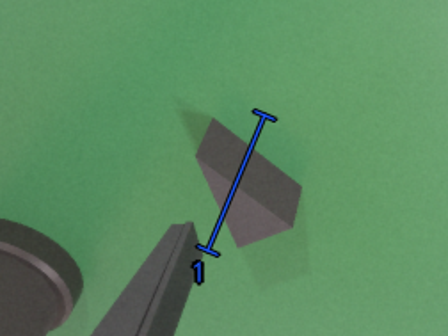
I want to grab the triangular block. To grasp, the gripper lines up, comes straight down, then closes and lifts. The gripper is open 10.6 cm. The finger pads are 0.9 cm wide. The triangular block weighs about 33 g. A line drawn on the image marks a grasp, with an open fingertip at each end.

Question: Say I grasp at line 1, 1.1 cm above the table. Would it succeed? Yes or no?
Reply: Yes
